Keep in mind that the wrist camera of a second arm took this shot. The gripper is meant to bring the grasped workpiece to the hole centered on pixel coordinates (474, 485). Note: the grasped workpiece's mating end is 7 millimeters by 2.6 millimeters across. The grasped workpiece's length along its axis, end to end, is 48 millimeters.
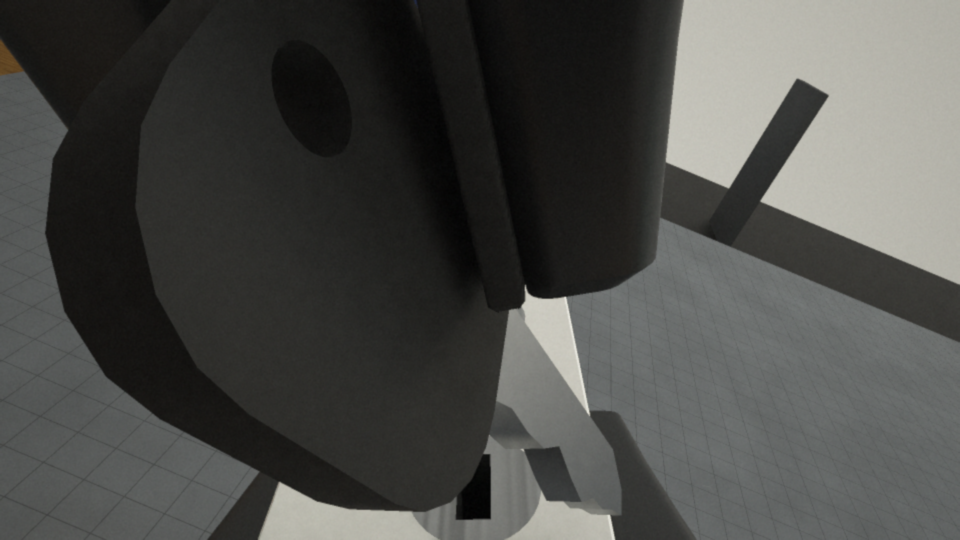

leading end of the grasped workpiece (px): [606, 502]
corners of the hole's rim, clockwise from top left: [458, 454], [490, 454], [491, 519], [455, 520]
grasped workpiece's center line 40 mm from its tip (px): [333, 180]
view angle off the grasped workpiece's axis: 23°
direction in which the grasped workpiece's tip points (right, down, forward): [0.42, 0.59, 0.69]
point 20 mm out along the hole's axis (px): [466, 318]
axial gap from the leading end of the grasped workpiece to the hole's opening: 3.9 mm
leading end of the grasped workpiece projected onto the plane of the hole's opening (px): [602, 530]
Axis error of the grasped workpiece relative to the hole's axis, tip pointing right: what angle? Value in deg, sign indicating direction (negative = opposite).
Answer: 21
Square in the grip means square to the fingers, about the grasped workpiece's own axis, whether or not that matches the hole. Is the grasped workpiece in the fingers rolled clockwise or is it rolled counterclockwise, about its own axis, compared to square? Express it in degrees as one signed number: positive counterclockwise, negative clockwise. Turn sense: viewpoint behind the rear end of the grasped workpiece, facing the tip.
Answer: -12
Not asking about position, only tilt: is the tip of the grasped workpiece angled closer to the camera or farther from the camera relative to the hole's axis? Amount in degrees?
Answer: farther, 20°
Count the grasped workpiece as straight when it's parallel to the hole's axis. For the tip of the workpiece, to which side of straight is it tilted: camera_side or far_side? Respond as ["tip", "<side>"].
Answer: ["tip", "far_side"]
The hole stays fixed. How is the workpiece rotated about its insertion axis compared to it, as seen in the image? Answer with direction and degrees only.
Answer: clockwise 13 degrees
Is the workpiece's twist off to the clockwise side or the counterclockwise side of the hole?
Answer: clockwise
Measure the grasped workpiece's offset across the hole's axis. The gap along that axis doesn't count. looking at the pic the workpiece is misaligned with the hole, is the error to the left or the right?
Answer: to the right
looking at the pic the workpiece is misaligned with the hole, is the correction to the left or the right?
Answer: to the left
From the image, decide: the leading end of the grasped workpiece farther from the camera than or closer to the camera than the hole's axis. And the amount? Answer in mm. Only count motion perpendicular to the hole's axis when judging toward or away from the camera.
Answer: closer, 3.8 mm
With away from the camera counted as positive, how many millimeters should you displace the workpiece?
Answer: 3.8 mm
